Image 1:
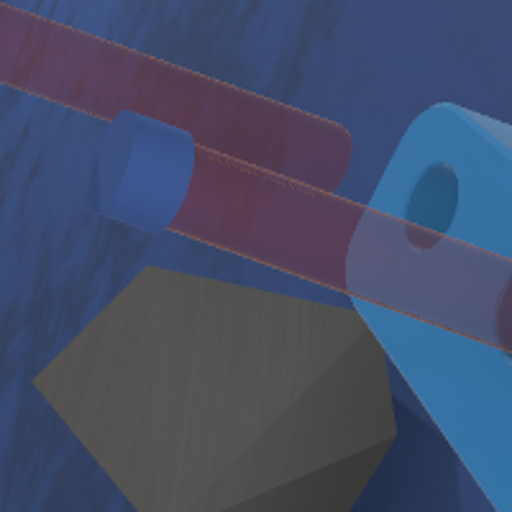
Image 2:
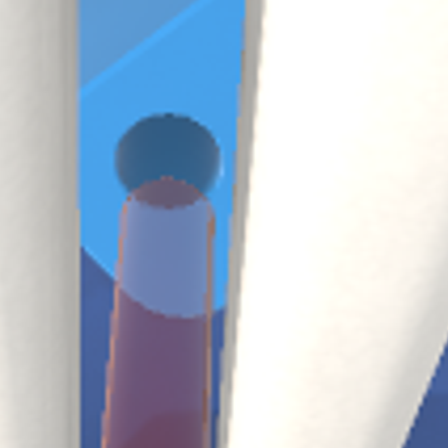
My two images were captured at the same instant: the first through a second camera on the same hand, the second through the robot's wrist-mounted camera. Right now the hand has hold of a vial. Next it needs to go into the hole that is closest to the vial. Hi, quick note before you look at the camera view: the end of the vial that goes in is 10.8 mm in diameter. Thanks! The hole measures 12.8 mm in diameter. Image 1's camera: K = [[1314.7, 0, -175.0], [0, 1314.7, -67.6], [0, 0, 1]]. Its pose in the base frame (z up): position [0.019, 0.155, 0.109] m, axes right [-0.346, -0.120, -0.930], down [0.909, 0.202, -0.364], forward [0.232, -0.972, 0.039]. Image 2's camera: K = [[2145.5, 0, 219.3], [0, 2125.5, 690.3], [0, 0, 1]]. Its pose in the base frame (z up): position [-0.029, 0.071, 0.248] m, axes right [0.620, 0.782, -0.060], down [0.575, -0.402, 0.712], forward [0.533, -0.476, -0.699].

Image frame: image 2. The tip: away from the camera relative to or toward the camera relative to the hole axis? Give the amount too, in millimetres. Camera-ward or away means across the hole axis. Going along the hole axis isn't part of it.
2 mm toward

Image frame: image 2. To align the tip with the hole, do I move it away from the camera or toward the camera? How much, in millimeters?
2 mm away

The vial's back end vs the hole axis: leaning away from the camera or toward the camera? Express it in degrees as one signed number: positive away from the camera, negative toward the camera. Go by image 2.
2.4

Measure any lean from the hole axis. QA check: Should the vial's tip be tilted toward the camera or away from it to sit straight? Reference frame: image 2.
The tip should be tilted 2.4° away from the camera.
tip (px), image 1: [334, 162]
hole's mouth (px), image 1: [429, 206]
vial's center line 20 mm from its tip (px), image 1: [201, 114]
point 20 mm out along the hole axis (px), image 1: [301, 159]
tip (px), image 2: [168, 215]
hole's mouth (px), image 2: [168, 163]
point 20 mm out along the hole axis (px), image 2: [167, 248]
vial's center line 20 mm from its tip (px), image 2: [162, 314]
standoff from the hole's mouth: 16 mm
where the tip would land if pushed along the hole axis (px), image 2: [169, 147]
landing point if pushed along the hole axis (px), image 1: [438, 200]
